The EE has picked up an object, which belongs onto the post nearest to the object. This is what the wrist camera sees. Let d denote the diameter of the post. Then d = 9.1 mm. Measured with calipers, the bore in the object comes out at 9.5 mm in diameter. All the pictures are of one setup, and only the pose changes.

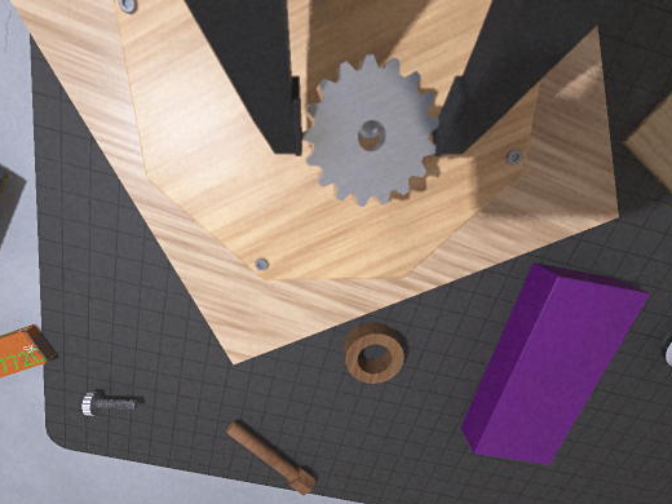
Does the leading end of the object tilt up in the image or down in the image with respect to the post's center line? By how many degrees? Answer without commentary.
0°
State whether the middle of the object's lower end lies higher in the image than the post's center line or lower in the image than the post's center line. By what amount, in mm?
Lower, 4.3 mm
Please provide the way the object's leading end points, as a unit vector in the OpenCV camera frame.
[-0.09, -0.38, 0.92]

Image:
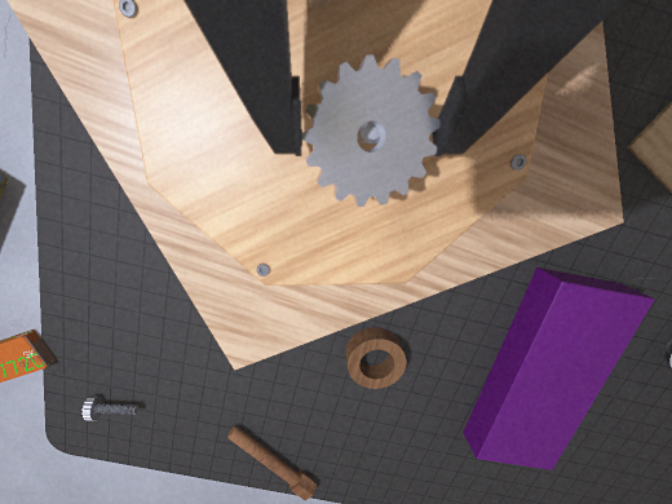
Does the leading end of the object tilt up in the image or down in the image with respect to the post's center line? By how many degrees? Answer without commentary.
Up, 2°
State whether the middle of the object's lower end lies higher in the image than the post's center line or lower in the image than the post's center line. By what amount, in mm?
Lower, 2.2 mm
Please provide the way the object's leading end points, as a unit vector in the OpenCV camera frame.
[-0.04, -0.41, 0.91]

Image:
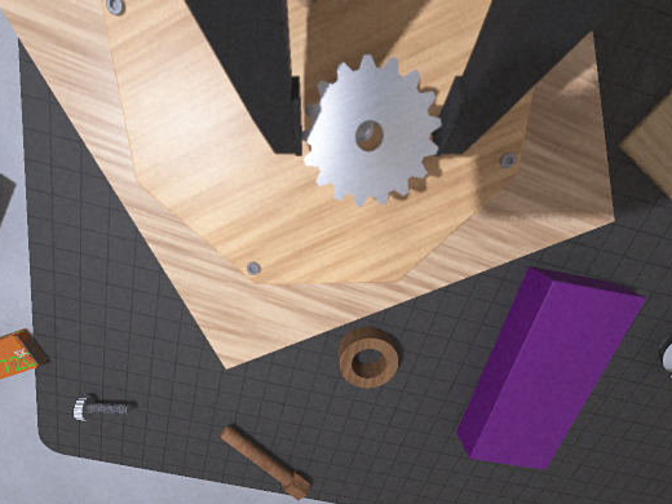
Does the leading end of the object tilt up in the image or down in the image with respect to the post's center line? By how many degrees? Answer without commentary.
0°
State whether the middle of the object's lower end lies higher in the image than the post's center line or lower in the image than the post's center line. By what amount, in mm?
Lower, 3.0 mm
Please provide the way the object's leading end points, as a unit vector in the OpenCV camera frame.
[0.09, -0.39, 0.92]

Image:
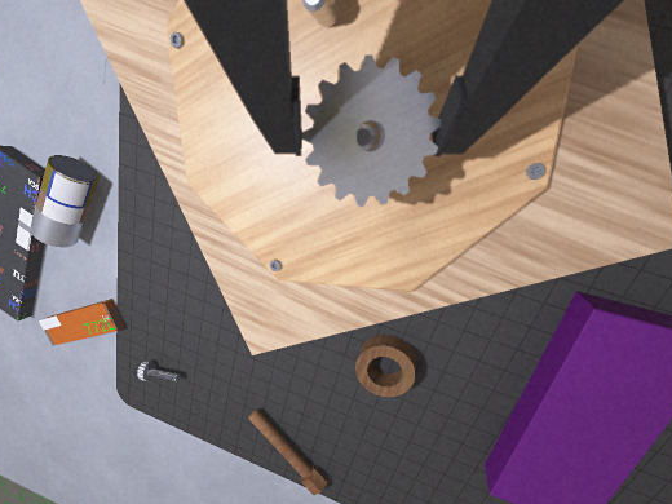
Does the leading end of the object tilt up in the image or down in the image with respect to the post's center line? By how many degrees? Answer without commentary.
Up, 1°
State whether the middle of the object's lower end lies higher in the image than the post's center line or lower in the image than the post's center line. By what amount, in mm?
Lower, 0.1 mm
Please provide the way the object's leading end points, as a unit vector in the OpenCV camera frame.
[0.00, -0.39, 0.92]

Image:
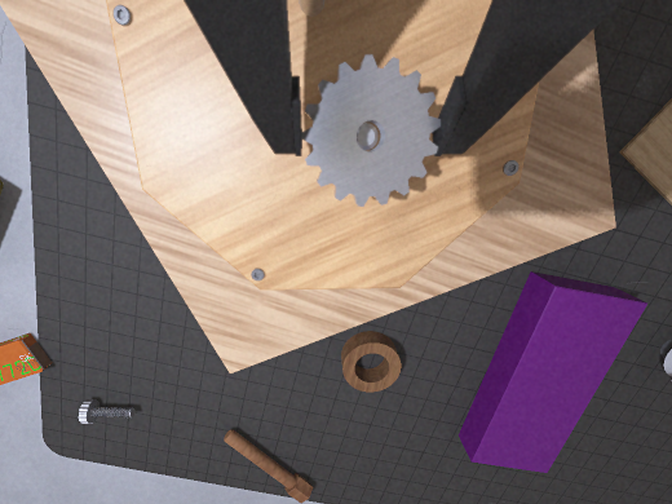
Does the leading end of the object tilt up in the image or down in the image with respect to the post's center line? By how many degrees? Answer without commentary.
0°
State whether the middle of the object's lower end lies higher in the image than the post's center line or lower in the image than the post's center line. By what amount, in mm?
0.0 mm
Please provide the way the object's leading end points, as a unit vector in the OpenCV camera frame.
[0.00, -0.39, 0.92]

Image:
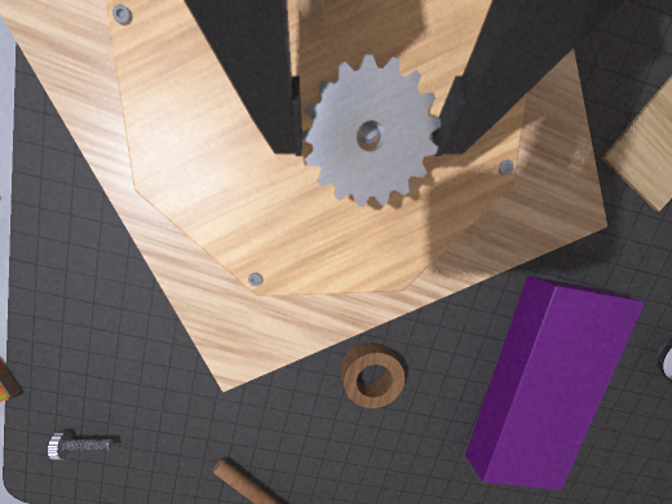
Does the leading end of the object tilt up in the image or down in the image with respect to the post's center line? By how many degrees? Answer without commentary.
Up, 7°
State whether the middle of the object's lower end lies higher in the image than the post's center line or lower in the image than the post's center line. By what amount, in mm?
Lower, 2.8 mm
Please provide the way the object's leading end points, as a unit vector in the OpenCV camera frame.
[0.00, -0.39, 0.92]

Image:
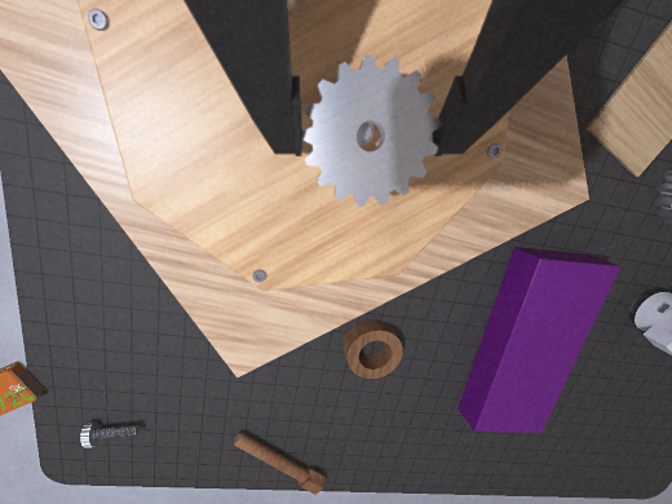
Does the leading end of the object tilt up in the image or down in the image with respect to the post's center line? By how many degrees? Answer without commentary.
Down, 1°
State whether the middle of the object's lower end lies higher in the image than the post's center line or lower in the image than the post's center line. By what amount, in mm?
Lower, 1.8 mm
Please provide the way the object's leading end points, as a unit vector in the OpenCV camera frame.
[0.00, -0.39, 0.92]
